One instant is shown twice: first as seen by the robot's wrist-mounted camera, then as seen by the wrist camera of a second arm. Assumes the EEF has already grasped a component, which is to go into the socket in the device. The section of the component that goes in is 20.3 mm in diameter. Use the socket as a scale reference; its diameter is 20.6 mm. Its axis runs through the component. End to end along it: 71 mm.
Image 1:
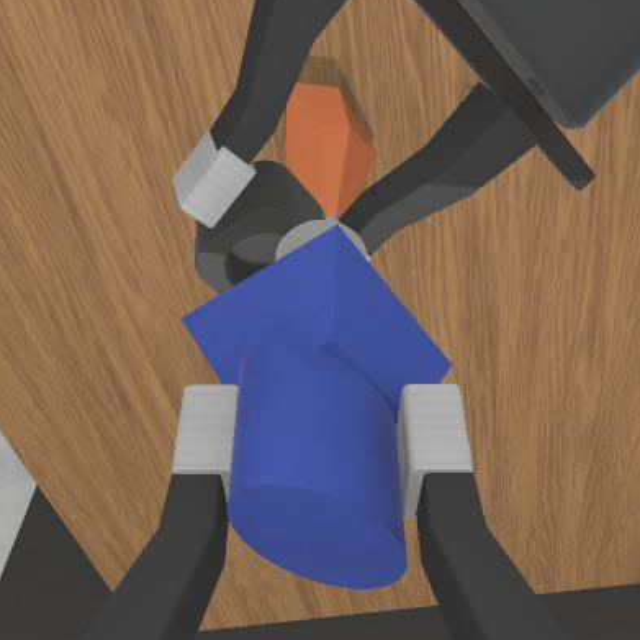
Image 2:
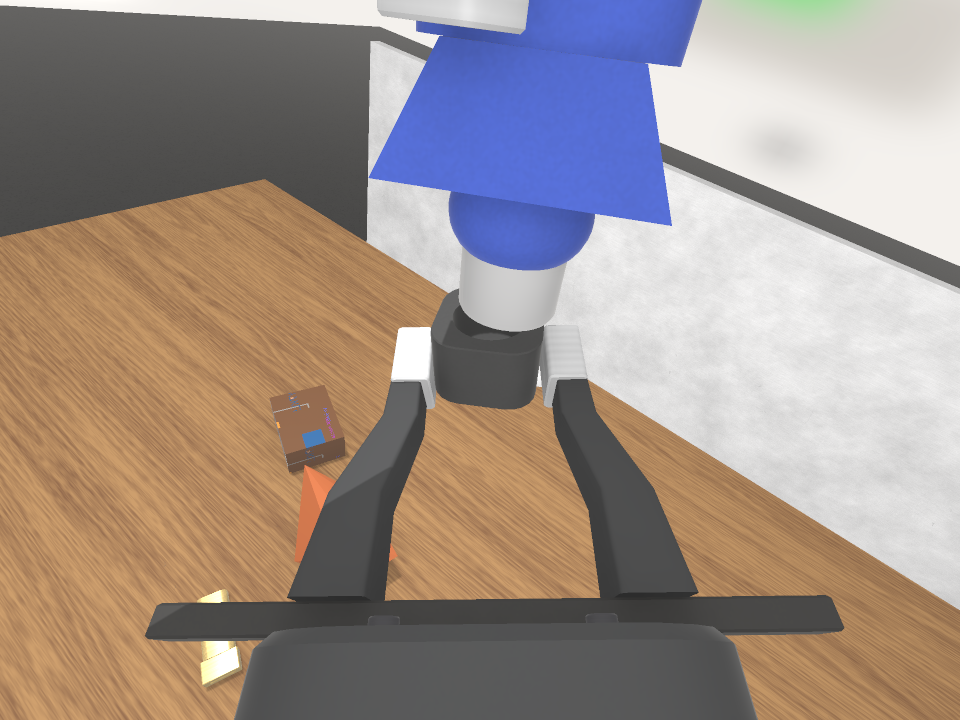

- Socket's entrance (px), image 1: [265, 267]
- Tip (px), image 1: [321, 256]
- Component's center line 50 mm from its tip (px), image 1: [322, 436]
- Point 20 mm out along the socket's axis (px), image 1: [269, 322]
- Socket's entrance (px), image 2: [490, 317]
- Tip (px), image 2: [506, 305]
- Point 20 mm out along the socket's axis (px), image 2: [492, 248]
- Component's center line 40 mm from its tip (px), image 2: [542, 75]
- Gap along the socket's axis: 1.74 cm
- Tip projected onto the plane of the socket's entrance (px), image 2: [502, 367]
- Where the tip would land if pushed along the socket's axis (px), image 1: [314, 208]
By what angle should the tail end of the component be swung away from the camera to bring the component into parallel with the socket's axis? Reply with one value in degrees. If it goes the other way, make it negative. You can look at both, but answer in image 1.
2
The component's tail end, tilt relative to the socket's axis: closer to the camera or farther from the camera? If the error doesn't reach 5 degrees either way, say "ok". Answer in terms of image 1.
ok
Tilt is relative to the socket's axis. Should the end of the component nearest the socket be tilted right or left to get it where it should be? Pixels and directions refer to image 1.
left
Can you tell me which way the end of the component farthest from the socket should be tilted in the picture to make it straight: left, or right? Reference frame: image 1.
Right
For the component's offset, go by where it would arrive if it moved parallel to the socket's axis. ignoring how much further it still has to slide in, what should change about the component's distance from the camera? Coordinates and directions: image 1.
make it farther
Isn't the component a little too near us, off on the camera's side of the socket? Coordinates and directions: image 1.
Yes
